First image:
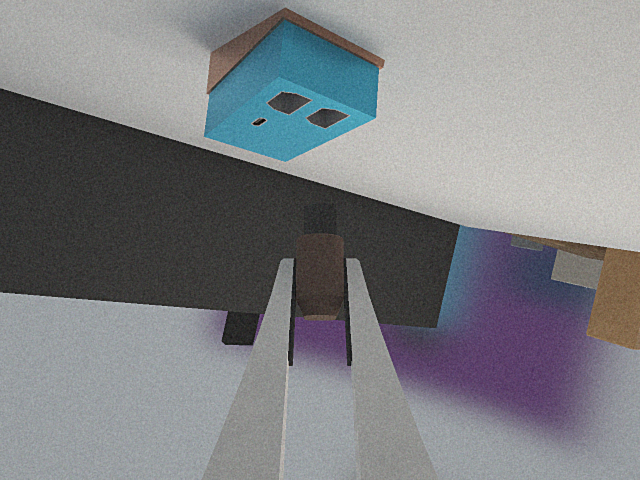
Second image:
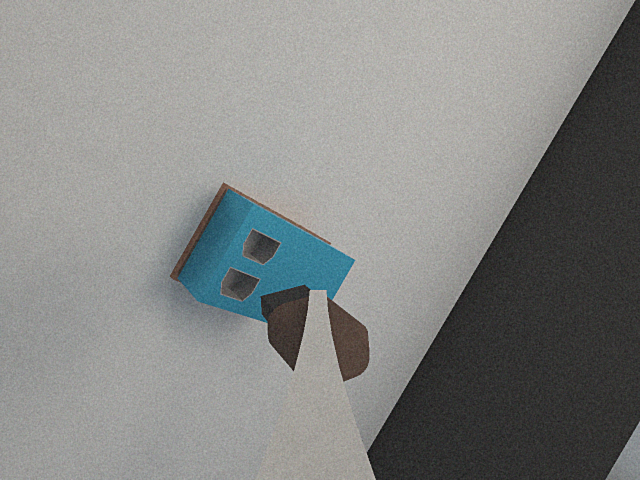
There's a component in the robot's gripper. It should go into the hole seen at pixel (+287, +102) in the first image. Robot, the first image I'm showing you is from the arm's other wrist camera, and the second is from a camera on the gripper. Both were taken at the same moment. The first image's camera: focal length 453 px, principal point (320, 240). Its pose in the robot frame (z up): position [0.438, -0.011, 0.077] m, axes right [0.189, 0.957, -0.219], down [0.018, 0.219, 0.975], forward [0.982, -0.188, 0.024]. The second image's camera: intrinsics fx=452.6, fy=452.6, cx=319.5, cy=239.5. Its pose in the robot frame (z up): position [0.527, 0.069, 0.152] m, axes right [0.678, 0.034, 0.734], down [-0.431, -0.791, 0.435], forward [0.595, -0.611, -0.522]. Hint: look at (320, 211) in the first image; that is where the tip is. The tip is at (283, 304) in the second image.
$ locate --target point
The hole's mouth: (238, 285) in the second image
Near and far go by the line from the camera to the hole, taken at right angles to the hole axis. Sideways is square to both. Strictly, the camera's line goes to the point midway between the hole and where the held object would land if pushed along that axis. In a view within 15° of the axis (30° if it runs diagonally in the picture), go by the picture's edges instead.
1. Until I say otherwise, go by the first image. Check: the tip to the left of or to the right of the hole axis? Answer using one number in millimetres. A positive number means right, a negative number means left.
16.3
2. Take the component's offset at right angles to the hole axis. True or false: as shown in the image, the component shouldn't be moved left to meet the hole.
False
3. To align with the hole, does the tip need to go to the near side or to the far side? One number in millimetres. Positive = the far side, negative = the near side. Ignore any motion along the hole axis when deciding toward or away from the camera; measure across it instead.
6.9
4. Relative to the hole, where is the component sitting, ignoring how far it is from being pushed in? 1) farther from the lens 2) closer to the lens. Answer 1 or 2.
2
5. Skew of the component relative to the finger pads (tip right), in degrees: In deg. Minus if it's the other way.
0.0
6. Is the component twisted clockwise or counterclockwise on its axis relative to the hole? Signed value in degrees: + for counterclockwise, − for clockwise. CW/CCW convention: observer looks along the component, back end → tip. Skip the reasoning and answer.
35.4
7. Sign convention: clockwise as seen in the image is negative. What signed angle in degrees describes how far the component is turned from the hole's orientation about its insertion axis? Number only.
35.4
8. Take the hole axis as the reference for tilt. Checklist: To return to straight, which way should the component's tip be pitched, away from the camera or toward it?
The tip should be pitched 6.3° toward the camera.
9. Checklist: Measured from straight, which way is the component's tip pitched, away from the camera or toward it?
The tip is pitched 6.3° away from the camera.
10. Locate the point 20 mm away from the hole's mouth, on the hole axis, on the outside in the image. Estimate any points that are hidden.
(282, 149)
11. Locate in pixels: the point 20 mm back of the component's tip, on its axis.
(320, 263)
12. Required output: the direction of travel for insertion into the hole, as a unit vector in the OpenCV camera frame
[0.08, -0.98, 0.18]
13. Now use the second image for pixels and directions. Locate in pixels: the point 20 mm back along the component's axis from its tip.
(311, 331)
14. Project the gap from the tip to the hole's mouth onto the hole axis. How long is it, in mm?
45.2 mm
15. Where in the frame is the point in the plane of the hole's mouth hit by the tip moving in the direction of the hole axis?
(225, 254)
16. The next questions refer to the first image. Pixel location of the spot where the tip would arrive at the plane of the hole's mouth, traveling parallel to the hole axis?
(329, 98)
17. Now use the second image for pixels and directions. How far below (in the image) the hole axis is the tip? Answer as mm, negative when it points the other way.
-6.0
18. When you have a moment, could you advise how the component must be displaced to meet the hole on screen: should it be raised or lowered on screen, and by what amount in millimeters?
Lowered, 6.0 mm
